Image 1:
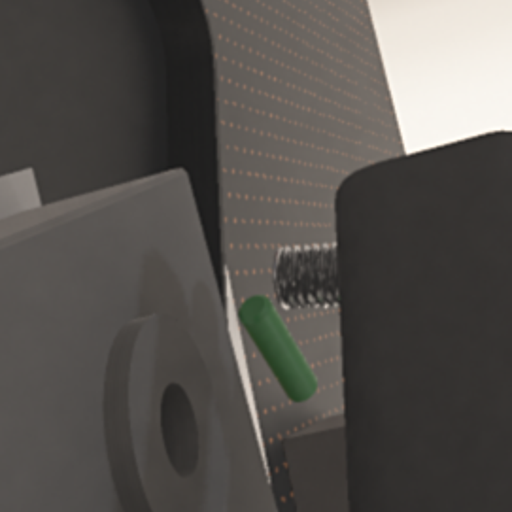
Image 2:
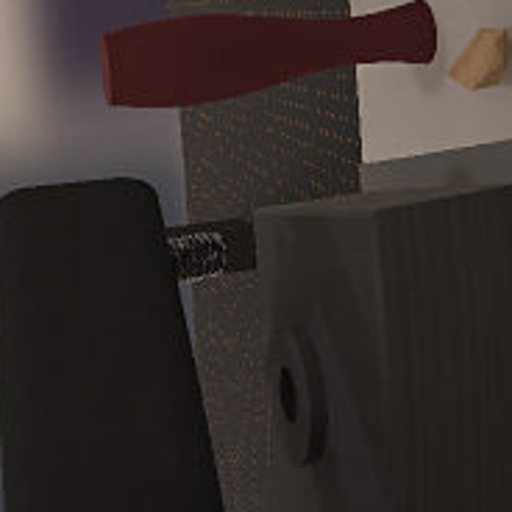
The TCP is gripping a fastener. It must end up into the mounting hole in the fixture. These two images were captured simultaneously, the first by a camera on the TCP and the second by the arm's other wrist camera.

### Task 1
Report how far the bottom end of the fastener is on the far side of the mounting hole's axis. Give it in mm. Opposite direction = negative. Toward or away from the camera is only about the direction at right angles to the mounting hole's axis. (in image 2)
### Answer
4
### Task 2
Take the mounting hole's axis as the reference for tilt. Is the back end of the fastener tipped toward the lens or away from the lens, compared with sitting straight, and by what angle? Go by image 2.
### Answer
Toward the lens, 8.6°
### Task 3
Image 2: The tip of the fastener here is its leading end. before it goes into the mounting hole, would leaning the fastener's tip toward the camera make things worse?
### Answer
no
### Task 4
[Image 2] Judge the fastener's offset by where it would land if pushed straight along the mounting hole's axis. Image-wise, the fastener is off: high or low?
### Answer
High
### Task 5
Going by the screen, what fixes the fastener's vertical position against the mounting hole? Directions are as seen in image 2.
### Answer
Bring it lower
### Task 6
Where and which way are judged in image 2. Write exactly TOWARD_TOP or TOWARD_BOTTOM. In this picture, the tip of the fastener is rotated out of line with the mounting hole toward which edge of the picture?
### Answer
TOWARD_TOP
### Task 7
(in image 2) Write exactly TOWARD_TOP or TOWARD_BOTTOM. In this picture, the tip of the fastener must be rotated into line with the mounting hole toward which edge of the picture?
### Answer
TOWARD_BOTTOM
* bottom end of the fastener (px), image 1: [282, 278]
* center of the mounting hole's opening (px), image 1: [180, 429]
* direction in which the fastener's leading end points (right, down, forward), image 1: [-0.95, 0.14, 0.29]
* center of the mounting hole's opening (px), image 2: [287, 395]
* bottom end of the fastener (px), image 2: [218, 252]
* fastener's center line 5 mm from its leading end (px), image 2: [182, 259]
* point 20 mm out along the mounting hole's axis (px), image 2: [131, 418]
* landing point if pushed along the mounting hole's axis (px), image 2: [261, 246]
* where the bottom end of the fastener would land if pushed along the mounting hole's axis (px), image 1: [225, 292]
